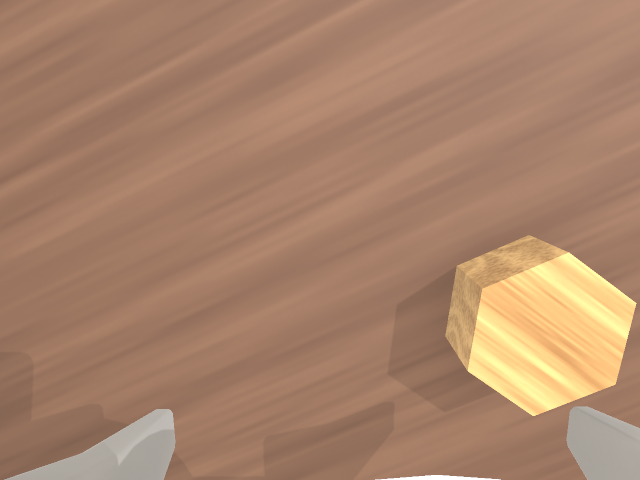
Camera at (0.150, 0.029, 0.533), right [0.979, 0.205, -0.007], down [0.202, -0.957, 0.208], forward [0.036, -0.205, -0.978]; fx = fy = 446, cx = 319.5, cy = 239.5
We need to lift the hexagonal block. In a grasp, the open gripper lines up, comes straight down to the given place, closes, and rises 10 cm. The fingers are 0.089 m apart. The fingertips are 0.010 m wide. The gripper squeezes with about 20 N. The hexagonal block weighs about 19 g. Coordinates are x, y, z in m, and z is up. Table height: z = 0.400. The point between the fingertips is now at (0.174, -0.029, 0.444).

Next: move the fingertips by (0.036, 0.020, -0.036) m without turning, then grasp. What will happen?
It's held firmly, and lifts cleanly.

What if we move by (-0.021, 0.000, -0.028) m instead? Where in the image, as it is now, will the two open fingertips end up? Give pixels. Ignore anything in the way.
(132, 354) and (444, 351)

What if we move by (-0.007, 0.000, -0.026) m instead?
(179, 366) and (493, 364)
